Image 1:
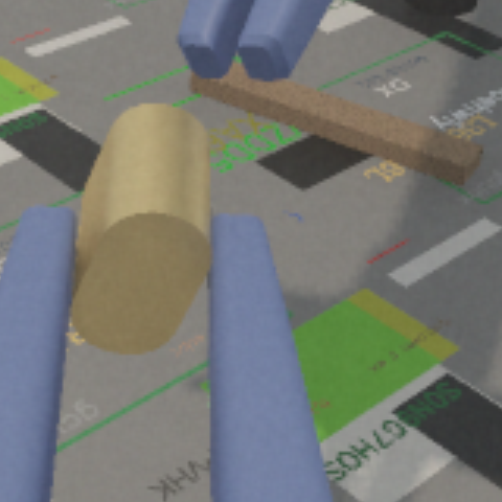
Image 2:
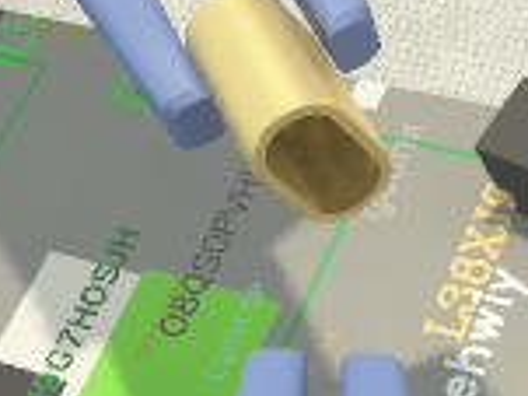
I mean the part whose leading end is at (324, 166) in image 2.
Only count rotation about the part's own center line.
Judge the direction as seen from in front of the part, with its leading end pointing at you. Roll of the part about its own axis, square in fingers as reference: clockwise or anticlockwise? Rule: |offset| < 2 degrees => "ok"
anticlockwise
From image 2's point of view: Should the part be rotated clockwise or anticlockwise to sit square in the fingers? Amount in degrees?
19 degrees clockwise
